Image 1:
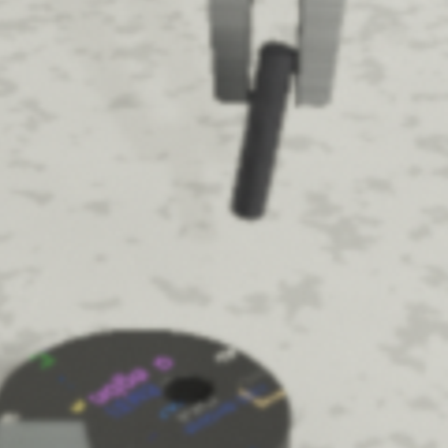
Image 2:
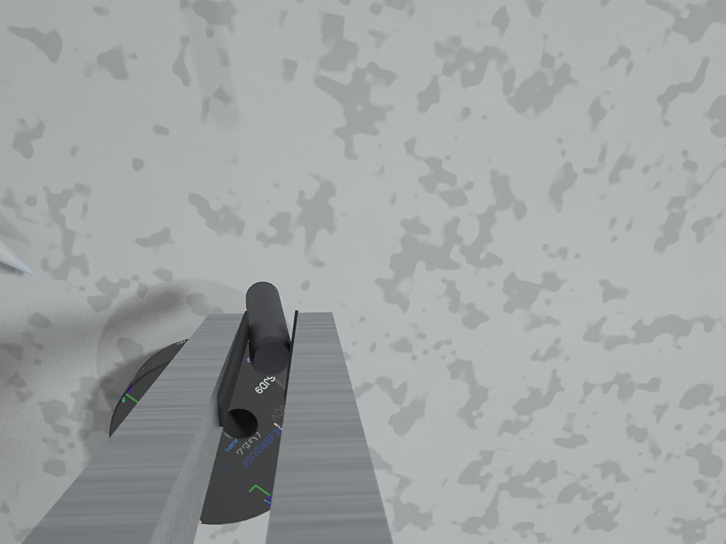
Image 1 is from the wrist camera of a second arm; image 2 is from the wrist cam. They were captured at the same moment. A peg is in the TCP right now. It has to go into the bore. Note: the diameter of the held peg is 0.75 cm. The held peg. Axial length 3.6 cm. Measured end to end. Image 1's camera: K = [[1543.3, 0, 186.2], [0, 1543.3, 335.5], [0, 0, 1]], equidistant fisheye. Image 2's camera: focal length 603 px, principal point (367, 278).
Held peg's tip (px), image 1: (246, 214)
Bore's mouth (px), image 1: (187, 389)
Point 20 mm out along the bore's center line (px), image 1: (188, 293)
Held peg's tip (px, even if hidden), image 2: (262, 296)
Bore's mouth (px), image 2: (239, 424)
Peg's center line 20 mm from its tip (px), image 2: (267, 326)
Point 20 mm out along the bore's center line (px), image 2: (227, 472)
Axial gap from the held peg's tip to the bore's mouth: 13.2 mm
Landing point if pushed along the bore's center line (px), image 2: (267, 277)
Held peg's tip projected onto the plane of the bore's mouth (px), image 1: (244, 272)

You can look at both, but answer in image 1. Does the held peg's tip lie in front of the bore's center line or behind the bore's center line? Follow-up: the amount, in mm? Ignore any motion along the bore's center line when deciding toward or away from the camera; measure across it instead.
41.2 mm behind

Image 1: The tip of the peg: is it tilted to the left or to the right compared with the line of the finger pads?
Left

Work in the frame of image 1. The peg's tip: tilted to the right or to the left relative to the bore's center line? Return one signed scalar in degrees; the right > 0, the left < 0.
-8

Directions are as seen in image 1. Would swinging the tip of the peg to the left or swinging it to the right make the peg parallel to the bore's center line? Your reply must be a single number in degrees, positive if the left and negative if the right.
-8

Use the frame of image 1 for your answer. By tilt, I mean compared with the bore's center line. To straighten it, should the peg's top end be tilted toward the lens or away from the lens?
Toward the lens, 3 degrees.

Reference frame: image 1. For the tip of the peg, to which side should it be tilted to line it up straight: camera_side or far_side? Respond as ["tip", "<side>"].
["tip", "far_side"]
